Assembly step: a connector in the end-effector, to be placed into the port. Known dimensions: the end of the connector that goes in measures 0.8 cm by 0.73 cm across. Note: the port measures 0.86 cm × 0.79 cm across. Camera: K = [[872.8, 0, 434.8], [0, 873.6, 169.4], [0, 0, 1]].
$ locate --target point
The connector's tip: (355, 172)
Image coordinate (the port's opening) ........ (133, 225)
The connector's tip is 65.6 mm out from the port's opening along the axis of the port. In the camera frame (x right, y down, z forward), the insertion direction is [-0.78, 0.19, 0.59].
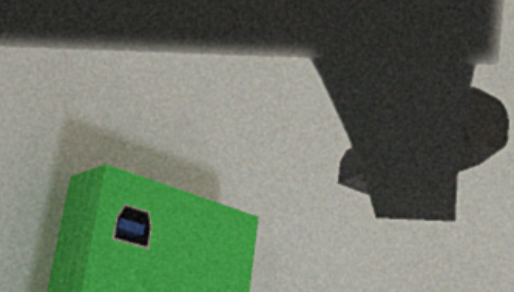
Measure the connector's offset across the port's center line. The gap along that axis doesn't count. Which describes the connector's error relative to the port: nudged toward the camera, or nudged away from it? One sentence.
It's nudged away from the camera.

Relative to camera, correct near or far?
Near

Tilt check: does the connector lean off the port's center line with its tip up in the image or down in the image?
down

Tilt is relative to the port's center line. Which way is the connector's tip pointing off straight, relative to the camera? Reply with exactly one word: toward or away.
away

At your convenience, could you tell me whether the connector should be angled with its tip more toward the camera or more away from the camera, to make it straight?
Toward
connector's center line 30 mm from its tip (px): (468, 125)
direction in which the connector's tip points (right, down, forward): [-0.68, 0.26, 0.69]
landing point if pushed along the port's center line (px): (150, 225)
